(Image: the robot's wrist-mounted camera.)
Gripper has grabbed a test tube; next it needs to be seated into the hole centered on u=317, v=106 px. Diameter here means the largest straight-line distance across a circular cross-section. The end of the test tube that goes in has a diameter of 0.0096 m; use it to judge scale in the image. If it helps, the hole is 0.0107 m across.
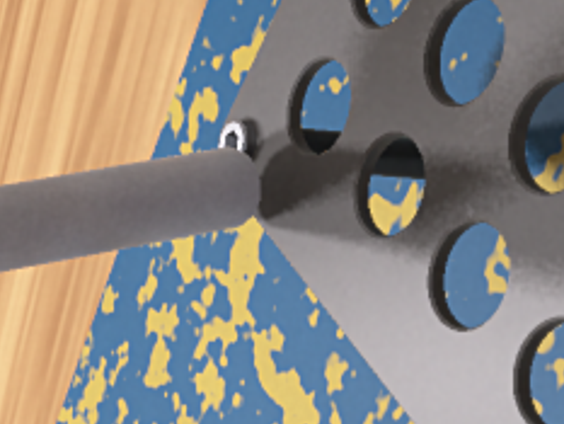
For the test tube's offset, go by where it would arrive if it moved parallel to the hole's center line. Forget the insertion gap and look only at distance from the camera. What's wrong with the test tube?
Too far from the camera.
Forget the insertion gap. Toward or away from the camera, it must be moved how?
Toward the camera
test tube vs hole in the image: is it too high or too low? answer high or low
low
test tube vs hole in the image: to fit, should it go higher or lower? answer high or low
high
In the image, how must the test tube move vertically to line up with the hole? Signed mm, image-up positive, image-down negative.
+9.8 mm
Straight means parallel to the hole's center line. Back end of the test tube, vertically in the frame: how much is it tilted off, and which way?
11.8°, down
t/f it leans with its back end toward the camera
true
